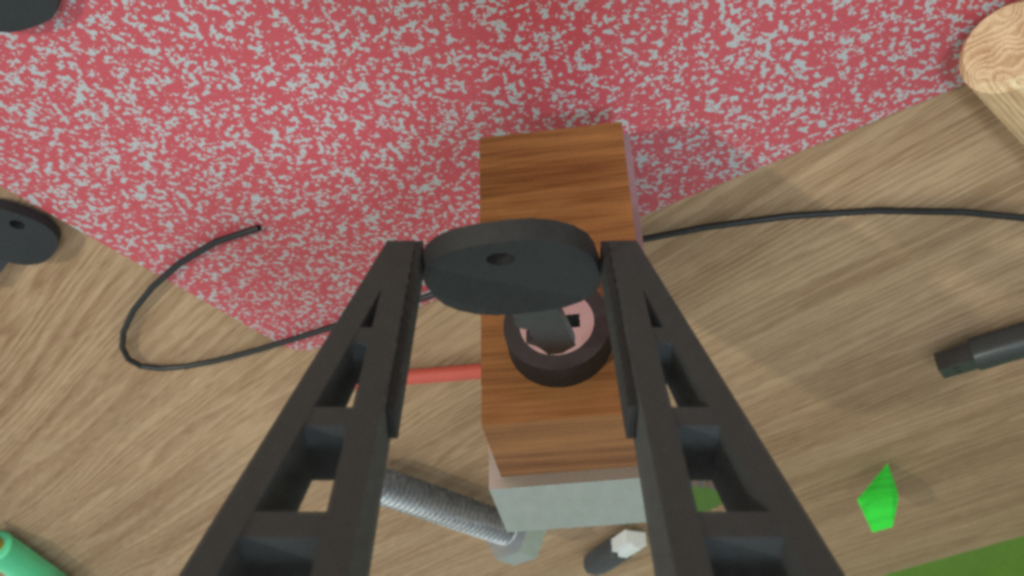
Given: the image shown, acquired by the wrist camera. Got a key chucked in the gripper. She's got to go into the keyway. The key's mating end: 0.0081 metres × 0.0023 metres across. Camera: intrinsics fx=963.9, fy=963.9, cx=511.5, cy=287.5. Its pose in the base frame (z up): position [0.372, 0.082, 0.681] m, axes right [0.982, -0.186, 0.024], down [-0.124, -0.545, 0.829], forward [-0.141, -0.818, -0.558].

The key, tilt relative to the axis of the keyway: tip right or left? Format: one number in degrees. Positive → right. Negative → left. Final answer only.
+6
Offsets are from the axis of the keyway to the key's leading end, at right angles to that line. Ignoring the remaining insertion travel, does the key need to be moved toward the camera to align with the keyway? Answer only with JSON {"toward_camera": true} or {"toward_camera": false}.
{"toward_camera": false}
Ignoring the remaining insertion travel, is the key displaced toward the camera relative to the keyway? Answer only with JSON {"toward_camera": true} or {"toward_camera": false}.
{"toward_camera": true}
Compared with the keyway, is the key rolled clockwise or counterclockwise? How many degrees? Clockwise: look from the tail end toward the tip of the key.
clockwise, 1°
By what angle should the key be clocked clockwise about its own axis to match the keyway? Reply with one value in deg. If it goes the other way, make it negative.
-1
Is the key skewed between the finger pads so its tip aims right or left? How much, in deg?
right, 13°
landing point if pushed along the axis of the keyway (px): [558, 366]
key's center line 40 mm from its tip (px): [502, 252]
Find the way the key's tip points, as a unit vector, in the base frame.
[0.05, -0.98, -0.17]
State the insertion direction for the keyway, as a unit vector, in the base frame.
[-0.05, -1.00, 0.00]
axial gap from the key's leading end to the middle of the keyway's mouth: 6.7 mm
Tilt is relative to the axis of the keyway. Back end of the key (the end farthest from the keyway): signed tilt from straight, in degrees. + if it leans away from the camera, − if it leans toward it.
-9°
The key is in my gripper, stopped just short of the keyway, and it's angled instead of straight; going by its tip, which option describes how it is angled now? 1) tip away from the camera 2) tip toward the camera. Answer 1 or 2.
1
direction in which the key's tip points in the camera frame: [0.23, 0.39, 0.89]
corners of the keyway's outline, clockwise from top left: [533, 318], [579, 313], [580, 327], [533, 331]
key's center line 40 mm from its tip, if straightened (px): [526, 208]
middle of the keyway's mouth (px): [556, 322]
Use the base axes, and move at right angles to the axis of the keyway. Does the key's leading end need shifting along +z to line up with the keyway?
no
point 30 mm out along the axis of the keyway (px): [537, 226]
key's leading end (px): [555, 348]
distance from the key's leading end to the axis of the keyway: 9.4 mm
